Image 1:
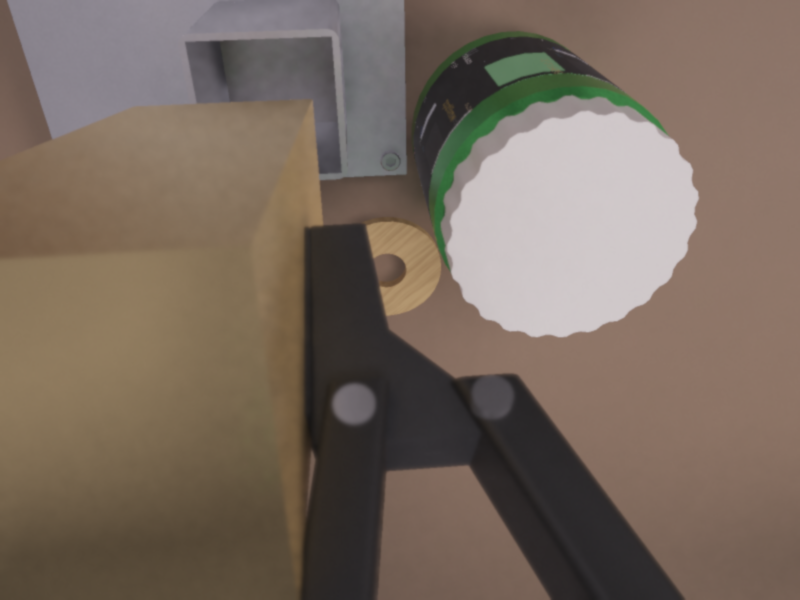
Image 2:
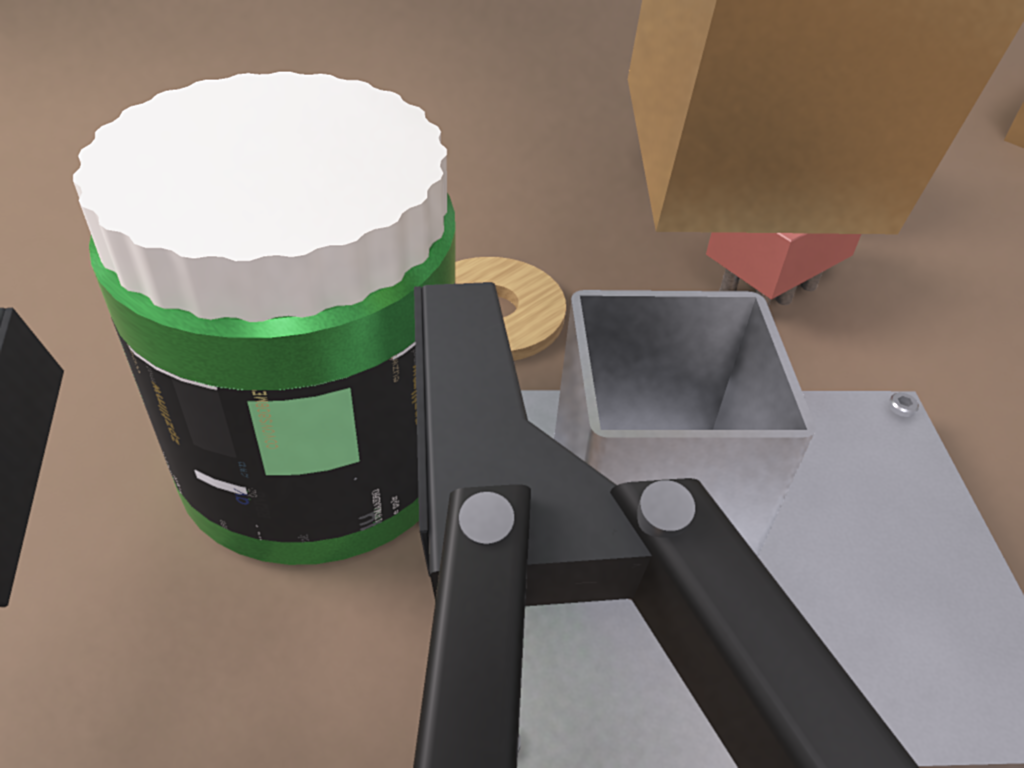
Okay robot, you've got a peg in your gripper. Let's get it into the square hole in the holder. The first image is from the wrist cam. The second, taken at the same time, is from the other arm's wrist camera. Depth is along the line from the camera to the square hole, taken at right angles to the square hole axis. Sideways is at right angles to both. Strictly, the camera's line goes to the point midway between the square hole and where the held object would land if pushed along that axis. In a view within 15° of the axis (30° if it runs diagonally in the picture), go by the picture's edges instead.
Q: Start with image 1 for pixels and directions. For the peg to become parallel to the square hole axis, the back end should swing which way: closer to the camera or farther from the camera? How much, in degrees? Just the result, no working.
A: Farther, 9.1 degrees
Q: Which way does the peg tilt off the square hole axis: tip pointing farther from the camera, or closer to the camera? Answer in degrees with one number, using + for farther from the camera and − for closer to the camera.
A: +9.1
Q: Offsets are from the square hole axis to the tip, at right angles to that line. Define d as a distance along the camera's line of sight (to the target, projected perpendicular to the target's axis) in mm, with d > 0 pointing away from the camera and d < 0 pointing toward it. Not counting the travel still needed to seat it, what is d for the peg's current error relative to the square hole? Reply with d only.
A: 4.9
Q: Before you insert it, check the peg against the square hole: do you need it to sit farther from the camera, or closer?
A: Closer
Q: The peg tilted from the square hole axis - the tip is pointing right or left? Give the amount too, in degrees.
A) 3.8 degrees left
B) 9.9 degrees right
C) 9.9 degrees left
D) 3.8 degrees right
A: D
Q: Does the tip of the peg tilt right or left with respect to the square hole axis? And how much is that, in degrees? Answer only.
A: Right, 3.8 degrees
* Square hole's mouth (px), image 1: x=268, y=111
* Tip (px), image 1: x=235, y=189
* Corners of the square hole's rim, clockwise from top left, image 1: x=184, y=41, x=331, y=36, x=341, y=173, x=211, y=179
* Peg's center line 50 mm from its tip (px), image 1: x=176, y=281
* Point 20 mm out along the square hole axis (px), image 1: x=260, y=139
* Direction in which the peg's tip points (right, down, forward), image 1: [-0.08, -0.40, 0.91]
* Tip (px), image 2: x=753, y=151
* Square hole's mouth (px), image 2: x=685, y=357
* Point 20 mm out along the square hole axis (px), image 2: x=709, y=267
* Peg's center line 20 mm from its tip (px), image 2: x=797, y=27
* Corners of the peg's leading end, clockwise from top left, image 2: x=627, y=79, x=835, y=83, x=897, y=234, x=655, y=231
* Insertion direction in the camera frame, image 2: [-0.05, 0.71, 0.71]
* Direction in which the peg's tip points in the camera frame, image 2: [-0.05, 0.57, 0.82]
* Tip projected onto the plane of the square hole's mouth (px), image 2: x=700, y=343
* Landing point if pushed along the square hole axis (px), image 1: x=256, y=127
